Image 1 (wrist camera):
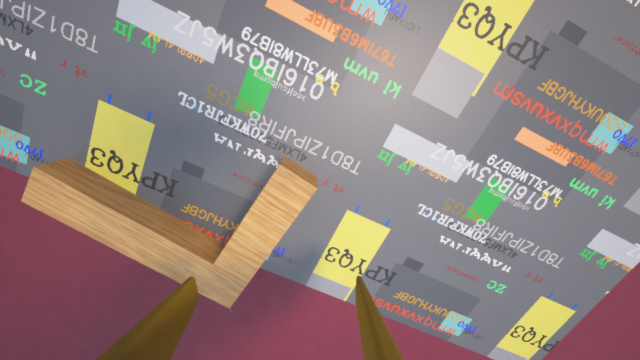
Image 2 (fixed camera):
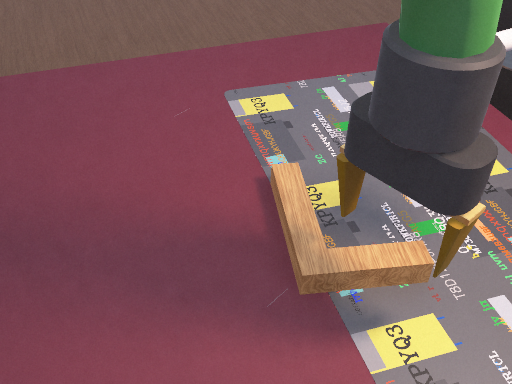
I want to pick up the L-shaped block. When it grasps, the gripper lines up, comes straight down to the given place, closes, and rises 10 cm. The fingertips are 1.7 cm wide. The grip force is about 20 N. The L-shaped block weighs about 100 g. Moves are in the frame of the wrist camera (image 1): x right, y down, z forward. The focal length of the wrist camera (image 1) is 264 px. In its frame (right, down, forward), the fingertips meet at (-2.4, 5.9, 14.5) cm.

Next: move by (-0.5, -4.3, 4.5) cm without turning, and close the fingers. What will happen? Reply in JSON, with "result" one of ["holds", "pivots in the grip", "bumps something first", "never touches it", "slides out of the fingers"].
{"result": "holds"}

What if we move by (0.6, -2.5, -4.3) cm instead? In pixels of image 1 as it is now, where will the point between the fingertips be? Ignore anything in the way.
(272, 268)

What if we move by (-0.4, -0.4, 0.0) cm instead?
(269, 281)

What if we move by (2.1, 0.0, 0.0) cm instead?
(314, 288)

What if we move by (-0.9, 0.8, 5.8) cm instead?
(276, 267)
